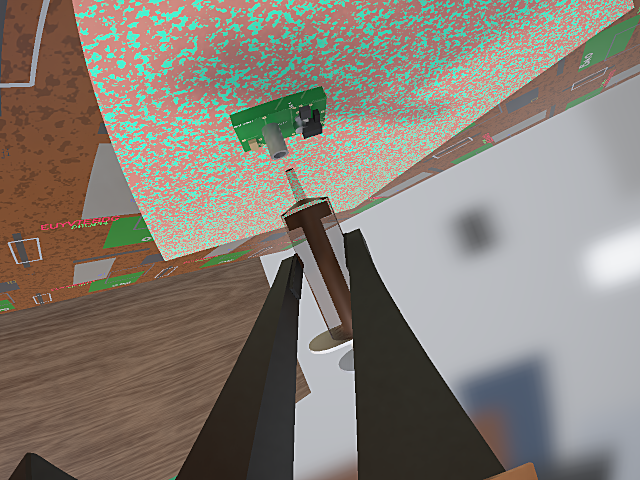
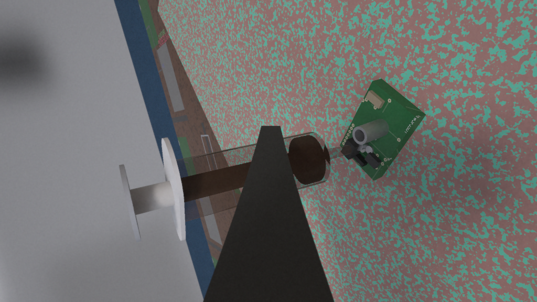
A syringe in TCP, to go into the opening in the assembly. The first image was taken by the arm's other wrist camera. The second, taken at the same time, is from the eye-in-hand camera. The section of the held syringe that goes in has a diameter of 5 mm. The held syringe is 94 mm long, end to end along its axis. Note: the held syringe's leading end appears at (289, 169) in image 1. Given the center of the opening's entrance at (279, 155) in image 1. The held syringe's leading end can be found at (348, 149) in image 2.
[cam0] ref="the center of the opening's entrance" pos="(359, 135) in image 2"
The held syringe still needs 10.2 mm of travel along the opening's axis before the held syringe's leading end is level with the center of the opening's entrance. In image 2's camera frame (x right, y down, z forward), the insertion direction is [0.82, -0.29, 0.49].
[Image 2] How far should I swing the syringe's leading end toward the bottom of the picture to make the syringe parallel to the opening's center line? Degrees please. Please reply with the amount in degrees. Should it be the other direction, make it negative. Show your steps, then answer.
Leading end at (348, 149)
50 mm back along its center line: (246, 174)
If it were straight, that would be at (256, 186)
The difference has a component of 14.8 px toward the top of the picture
At about 2.59 px/mm, that's 14.8 / 2.59 = 5.7 mm
Its rear end leans asin(5.7 / 50) = 7° that way, so its leading end points toward the bottom of the picture
Answer: -7

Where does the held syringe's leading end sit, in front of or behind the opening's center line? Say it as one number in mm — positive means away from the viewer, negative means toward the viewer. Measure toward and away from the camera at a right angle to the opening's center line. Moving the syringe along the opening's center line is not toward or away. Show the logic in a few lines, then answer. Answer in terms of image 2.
Image 2: leading end at (348, 149), opening at (359, 135)
Image 1: leading end at (289, 169), opening at (279, 155)
Let g be the gap along the axis, d the offset away from image 2's camera, and s the offset downward in image 2
s ≈ 4.1 mm
In image 2 it looks 6.6 mm out along the axis: 0.7 g + 0.71 d - 0.01 s = 6.6
In image 1 it looks 1.6 mm across the axis (right is positive): 0.83 d + 0.55 s = 1.6
Solving: g = 10.3 mm, d = -0.8 mm
Answer: -0.8

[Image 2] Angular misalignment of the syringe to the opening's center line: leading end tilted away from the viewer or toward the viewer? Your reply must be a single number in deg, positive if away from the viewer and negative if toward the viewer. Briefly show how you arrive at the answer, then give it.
If it were straight, the syringe would be seen about 47° from end-on
It's seen about 54° from end-on
Its rear end leans 54 - 47 = 7° away from the viewer, so its leading end points toward the viewer
Answer: -7

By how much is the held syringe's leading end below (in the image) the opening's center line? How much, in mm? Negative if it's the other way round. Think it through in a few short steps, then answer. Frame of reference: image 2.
Leading end at (348, 149), opening at (359, 135)
Gap along the axis ≈ 10.2 mm
Pushed straight in, it lands at (363, 143)
Its miss has a component of 8.7 px toward the bottom of the picture
Scale that way ≈ 2.14 px/mm
Offset = 8.7 / 2.14 = 4.1 mm
Answer: 4.1
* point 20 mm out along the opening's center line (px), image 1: (293, 193)
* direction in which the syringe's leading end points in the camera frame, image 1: [-0.38, -0.92, -0.04]
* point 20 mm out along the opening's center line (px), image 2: (328, 147)
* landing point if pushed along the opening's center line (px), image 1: (282, 150)
